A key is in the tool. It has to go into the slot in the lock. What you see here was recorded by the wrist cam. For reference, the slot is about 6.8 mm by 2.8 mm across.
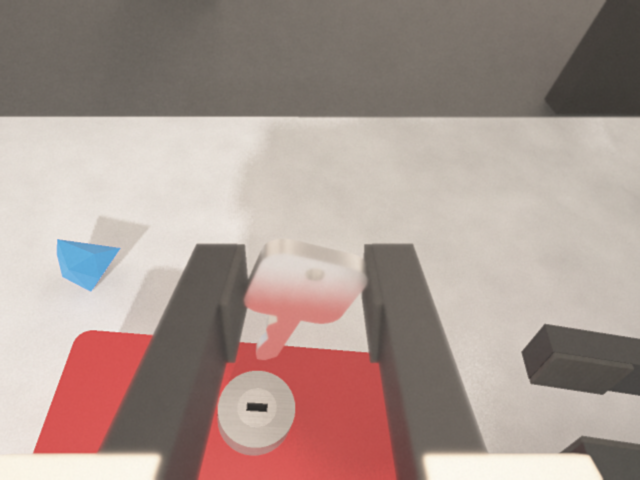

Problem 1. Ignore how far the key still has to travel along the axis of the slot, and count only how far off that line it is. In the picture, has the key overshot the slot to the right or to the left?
It has overshot to the left.
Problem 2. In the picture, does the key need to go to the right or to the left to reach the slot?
It needs to go to the right.
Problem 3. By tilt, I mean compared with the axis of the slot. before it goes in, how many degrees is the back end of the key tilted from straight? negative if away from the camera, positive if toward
-2°
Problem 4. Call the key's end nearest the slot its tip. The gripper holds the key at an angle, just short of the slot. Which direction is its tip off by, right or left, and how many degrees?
Left, 10 degrees
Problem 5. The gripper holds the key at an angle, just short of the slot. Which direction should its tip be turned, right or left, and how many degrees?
Right, 10 degrees
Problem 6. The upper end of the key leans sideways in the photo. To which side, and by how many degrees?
Right, 10°
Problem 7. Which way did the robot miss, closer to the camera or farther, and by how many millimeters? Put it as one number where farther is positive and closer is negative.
-1.6 mm
